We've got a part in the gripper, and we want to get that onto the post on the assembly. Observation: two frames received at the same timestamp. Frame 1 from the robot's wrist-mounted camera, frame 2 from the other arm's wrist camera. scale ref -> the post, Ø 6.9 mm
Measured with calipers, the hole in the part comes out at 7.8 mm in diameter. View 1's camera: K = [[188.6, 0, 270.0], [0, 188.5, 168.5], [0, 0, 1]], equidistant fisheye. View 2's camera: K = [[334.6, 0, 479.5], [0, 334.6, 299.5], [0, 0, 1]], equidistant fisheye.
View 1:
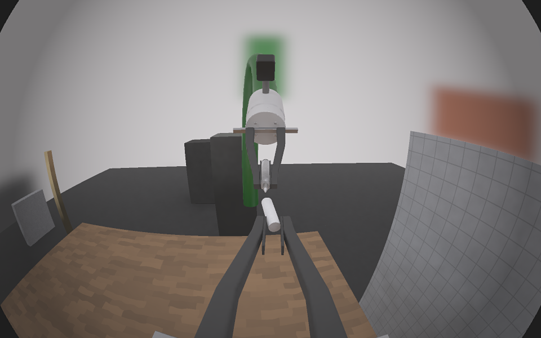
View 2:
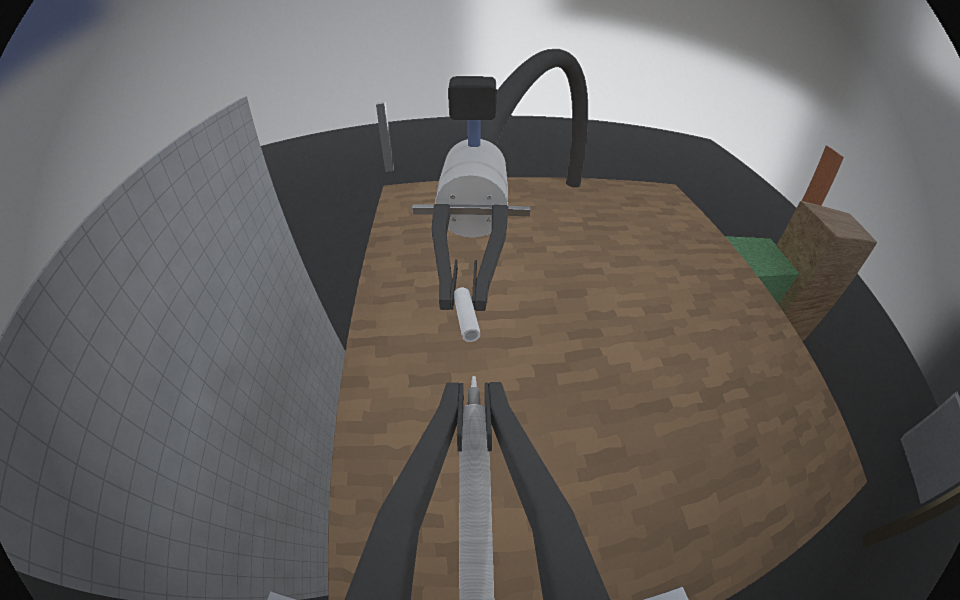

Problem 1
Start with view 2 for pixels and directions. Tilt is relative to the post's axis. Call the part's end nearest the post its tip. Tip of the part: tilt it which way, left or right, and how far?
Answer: 10° to the left
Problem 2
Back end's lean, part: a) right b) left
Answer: b
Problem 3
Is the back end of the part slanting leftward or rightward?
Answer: It slants leftward.
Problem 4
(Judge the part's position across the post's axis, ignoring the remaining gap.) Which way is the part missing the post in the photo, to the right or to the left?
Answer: It's missing it to the left.
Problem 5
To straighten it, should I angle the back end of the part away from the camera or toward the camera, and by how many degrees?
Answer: Toward the camera, 6 degrees
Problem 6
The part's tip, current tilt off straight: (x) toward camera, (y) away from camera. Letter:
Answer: x
